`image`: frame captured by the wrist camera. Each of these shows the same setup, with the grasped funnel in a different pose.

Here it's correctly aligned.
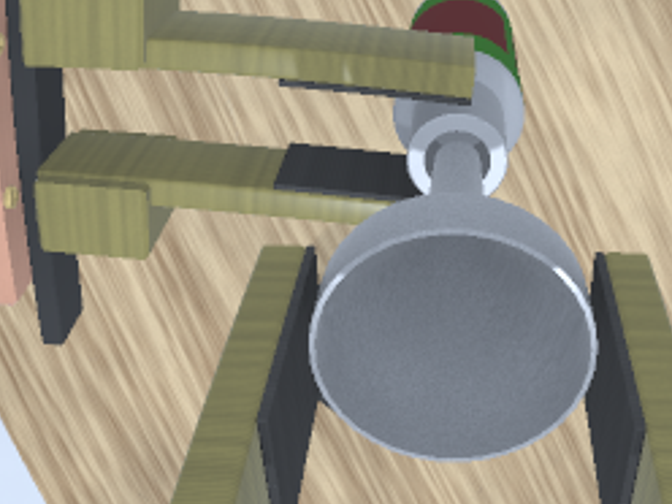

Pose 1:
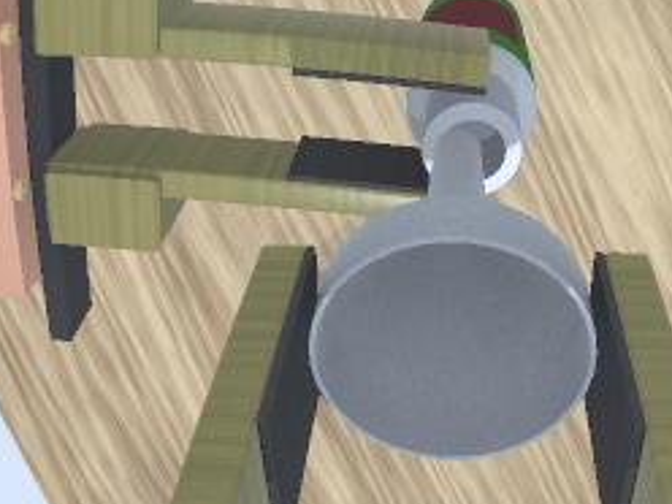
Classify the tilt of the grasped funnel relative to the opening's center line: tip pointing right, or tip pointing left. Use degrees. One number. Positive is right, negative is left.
0
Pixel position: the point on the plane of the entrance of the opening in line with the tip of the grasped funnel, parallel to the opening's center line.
[457, 148]
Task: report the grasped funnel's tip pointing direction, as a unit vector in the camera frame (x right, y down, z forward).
[0.00, -0.61, 0.79]

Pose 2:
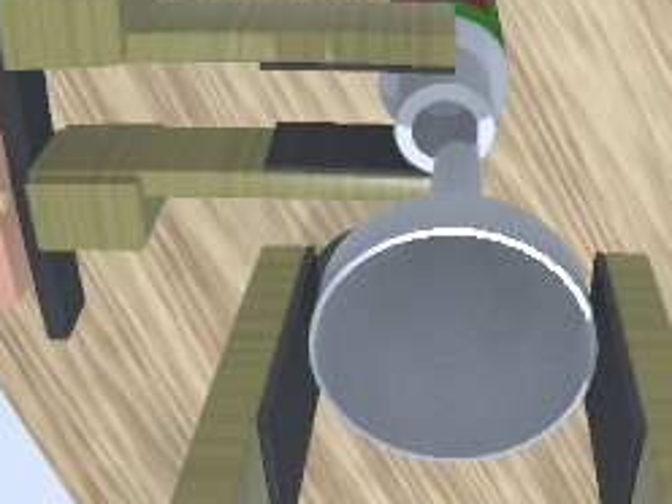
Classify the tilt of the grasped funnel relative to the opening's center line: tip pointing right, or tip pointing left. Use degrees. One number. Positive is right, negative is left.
2
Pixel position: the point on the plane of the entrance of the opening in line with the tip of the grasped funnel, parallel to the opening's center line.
[457, 155]
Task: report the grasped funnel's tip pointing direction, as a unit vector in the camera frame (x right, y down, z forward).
[-0.01, -0.57, 0.82]
